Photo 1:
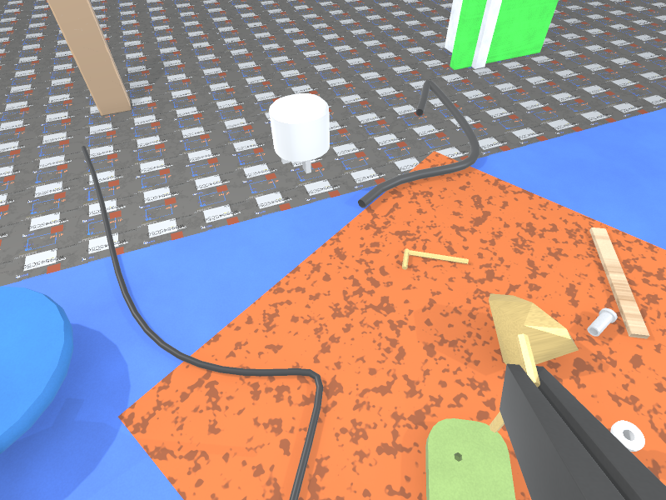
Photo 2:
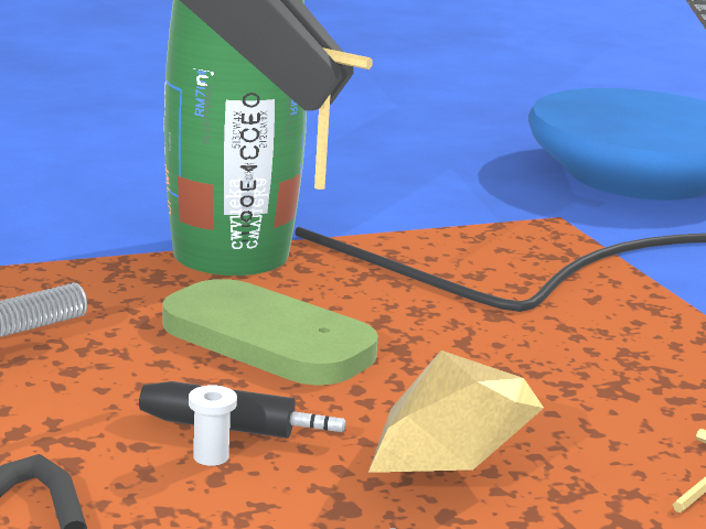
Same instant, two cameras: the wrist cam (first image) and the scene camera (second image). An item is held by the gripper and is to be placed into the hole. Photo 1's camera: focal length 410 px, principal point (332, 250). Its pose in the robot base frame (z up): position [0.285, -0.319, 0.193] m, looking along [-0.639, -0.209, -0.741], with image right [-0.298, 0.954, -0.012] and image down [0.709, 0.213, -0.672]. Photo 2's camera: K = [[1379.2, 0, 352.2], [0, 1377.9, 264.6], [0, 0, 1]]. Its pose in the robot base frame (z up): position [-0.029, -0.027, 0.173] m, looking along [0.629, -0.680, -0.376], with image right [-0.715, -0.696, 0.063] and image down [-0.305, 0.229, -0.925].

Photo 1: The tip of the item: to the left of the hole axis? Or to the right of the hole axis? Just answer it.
right

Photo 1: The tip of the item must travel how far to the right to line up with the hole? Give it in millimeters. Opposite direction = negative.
-2.2

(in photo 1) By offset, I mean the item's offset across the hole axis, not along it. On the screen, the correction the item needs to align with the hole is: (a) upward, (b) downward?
(a) upward

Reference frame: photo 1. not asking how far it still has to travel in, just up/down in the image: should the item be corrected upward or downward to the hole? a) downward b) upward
b

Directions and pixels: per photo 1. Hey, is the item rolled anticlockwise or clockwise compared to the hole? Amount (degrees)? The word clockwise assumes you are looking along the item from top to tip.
Hard to tell from this view: somewhere between 13° clockwise and 18° anticlockwise. A closer look or another angle would help.

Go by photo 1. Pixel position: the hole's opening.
(458, 456)

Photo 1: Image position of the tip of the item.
(493, 428)

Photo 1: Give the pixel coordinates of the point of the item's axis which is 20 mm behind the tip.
(512, 404)

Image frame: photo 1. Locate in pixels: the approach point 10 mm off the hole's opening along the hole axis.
(463, 449)

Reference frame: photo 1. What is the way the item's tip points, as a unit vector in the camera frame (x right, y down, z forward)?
[0.01, 0.67, 0.74]

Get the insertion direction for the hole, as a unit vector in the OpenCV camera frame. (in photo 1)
[0.01, 0.67, 0.74]

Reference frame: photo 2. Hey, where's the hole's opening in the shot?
(324, 330)

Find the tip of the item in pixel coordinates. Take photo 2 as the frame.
(319, 188)

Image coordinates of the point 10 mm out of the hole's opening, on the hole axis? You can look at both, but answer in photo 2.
(326, 298)

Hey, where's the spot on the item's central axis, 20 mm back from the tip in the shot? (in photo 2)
(323, 117)

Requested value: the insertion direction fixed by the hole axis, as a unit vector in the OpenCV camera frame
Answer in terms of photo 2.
[-0.06, 0.92, 0.38]

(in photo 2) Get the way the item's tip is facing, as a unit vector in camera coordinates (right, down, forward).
[-0.06, 0.92, 0.38]

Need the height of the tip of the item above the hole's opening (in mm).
43.2

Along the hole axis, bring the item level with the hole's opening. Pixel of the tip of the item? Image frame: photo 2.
(311, 330)

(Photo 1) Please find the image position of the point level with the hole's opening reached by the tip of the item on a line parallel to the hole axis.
(464, 464)
